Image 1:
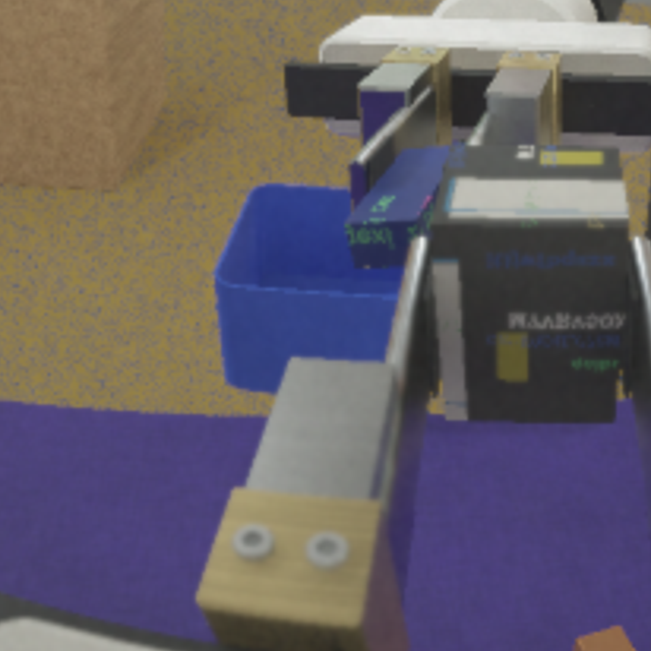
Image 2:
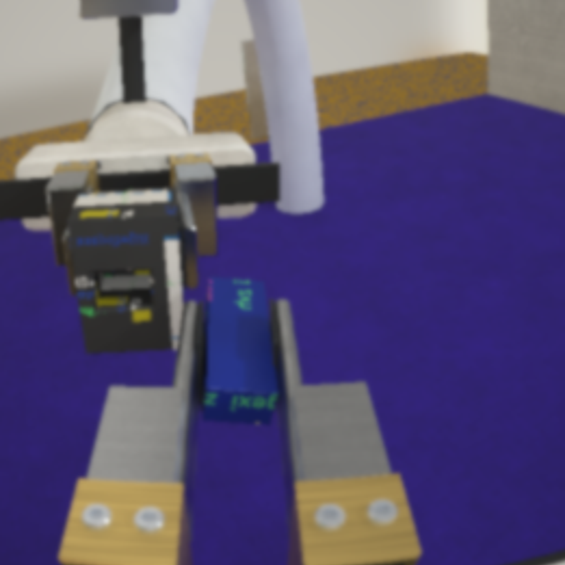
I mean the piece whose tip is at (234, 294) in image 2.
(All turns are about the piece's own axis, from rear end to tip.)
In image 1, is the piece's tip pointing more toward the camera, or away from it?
Toward
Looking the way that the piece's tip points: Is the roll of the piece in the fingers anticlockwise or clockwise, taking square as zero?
Clockwise
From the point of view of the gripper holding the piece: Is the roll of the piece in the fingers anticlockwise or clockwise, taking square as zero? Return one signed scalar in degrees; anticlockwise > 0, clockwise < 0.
-8
